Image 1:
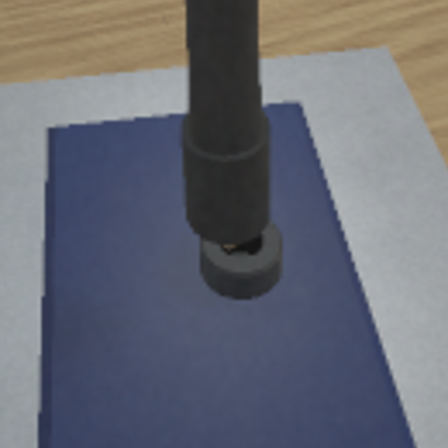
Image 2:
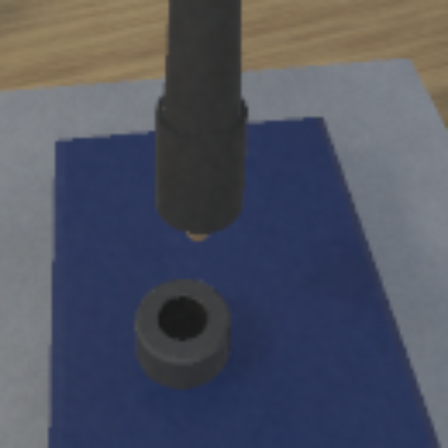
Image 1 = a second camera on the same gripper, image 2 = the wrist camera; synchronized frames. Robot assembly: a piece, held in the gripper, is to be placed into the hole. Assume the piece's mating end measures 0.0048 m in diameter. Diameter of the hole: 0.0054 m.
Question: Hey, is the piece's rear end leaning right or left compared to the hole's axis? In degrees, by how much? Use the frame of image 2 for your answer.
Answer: 1° right

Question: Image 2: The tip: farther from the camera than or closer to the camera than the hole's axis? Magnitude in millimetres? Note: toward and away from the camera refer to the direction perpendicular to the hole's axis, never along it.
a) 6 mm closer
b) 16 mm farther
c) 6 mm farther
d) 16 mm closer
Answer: c

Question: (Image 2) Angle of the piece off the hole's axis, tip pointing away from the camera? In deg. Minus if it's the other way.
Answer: -1

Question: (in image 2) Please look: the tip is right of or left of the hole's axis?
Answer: right

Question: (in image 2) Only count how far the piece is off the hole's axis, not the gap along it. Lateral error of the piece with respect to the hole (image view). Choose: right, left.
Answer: Right
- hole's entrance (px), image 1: (241, 239)
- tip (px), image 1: (229, 242)
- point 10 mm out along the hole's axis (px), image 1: (241, 179)
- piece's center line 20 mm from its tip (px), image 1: (225, 111)
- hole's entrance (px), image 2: (182, 316)
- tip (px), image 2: (197, 235)
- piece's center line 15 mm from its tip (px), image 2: (201, 129)
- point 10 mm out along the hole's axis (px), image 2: (182, 249)
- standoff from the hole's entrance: 6 mm
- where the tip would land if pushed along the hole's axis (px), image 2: (197, 273)
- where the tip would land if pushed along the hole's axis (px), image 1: (229, 278)

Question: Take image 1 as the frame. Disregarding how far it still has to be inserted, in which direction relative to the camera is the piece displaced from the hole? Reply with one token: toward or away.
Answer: toward

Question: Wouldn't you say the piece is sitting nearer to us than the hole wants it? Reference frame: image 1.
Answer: Yes

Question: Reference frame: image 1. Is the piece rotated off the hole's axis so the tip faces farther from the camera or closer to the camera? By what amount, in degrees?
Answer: 1° farther
